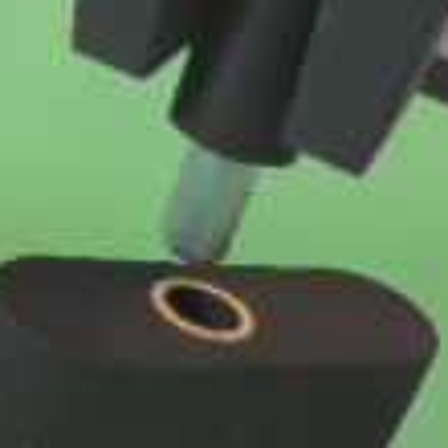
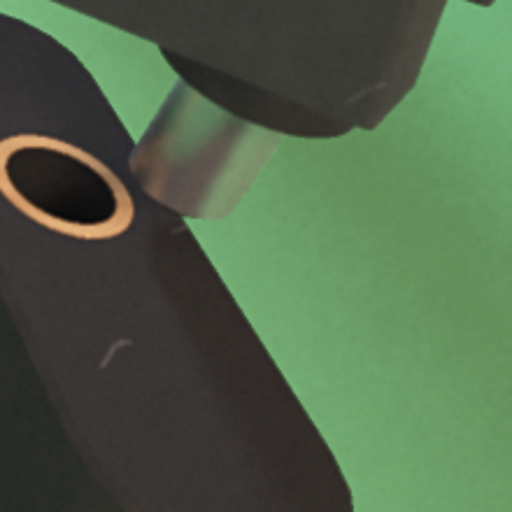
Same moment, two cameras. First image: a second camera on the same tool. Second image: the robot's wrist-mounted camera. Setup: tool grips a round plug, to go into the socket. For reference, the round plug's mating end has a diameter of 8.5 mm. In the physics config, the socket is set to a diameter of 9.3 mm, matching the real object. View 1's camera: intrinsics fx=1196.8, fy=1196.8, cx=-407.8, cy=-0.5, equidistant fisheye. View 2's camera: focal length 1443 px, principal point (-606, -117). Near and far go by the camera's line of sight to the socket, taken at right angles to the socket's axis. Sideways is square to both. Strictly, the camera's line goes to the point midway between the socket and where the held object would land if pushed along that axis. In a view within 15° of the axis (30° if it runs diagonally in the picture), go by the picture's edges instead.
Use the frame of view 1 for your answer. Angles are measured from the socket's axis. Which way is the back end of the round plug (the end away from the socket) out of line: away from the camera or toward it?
Away from the camera
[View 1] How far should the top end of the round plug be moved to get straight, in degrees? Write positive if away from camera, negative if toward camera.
-2°
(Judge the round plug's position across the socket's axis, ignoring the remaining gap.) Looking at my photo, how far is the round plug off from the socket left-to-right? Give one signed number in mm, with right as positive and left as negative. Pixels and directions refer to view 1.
-4 mm
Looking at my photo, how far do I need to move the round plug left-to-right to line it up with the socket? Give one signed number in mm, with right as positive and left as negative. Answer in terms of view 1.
+4 mm
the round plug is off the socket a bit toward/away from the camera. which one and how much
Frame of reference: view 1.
away, 8 mm
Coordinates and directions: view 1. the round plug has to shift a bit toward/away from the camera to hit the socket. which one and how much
toward, 8 mm
